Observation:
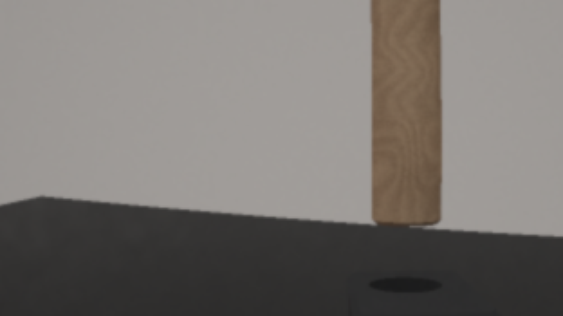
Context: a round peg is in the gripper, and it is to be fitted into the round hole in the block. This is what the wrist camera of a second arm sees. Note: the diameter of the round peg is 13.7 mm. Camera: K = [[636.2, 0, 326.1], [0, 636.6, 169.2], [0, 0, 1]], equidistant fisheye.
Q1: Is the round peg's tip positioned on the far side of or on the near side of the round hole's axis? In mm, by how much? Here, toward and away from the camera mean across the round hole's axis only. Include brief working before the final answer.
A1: Tip at [406, 223], round hole at [405, 284]
Gap along the axis ≈ 11.3 mm
Pushed straight in, it lands at [405, 279]
Its miss has a component of 4.9 px to the far side
Scale that way ≈ 1.04 px/mm
Offset = 4.9 / 1.04 = 4.7 mm
Answer: far side, 4.7 mm

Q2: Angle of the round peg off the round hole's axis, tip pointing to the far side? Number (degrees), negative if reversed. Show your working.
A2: If it were straight, the round peg would be seen about 83° from end-on
It's seen about 83° from end-on
Its rear end leans 83 - 83 = 0°
Answer: 0
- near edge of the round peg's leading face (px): [406, 226]
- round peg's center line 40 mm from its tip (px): [405, 20]
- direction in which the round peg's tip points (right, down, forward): [0.00, 1.00, 0.03]
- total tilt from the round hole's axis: 0 degrees
